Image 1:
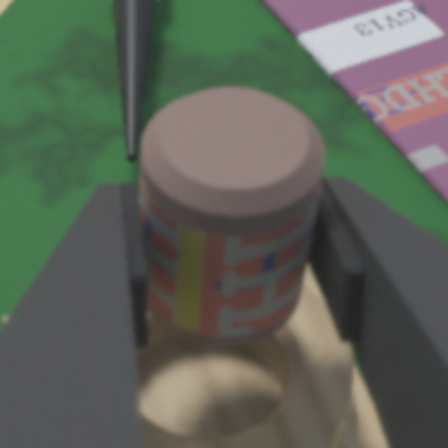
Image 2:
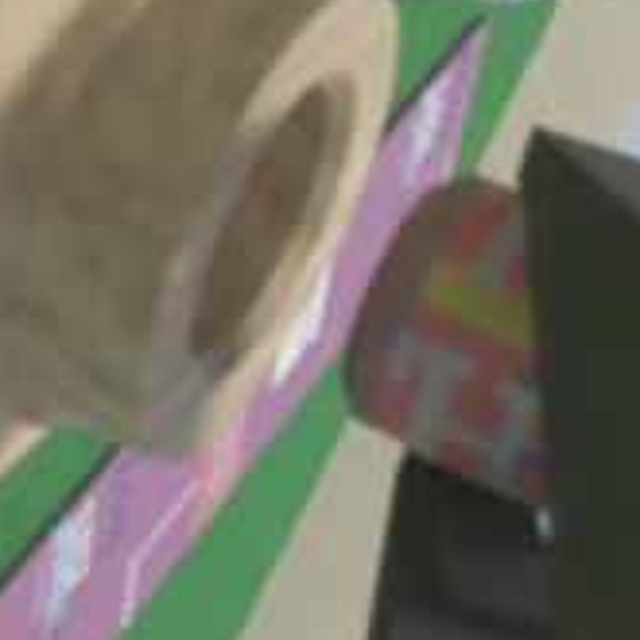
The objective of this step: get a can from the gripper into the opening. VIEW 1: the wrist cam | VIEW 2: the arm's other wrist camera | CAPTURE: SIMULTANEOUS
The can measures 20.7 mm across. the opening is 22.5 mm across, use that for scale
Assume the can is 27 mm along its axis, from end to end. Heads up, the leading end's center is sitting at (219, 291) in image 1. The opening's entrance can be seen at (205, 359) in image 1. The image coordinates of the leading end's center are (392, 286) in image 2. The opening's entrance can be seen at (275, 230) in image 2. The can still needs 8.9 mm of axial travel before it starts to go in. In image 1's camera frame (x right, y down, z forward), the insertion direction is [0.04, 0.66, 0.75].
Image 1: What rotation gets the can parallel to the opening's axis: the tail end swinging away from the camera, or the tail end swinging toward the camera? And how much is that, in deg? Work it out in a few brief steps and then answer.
Leading end at (219, 291)
20 mm back along its center line: (229, 182)
If it were straight, that would be at (229, 182)
The difference has a component of 0.1 px away from the camera
At about 6.05 px/mm, that's 0.1 / 6.05 = 0.0 mm
Its tail end leans asin(0.0 / 20) = 0° that way
Answer: 0 degrees

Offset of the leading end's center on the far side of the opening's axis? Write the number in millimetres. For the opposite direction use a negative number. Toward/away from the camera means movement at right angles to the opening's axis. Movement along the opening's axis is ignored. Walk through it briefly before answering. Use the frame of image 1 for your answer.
Image 1: leading end at (219, 291), opening at (205, 359)
Image 2: leading end at (392, 286), opening at (275, 230)
Let g be the gap along the axis, d the offset away from image 1's camera, and s the offset to the right in image 1
s ≈ 1.1 mm
In image 1 it looks 8.9 mm out along the axis: 0.6 g + 0.8 d = 8.9
In image 2 it looks 9.8 mm out along the axis: 0.96 g + 0.27 d + 0.06 s = 9.8
Solving: g = 8.9 mm, d = 4.5 mm
Answer: 4.5

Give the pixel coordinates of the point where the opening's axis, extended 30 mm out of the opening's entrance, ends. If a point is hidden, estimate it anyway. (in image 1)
(218, 201)

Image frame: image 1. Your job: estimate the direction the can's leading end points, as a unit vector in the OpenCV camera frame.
[0.03, 0.66, 0.75]

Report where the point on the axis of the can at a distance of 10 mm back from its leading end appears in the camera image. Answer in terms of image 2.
(511, 342)

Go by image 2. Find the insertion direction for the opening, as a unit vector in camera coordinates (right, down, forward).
[-0.87, -0.43, 0.24]

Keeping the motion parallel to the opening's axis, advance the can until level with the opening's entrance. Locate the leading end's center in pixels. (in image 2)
(289, 238)

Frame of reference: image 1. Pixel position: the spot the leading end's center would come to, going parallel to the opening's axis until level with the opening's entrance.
(215, 334)

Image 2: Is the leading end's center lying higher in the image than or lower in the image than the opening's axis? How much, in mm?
lower, 0.1 mm
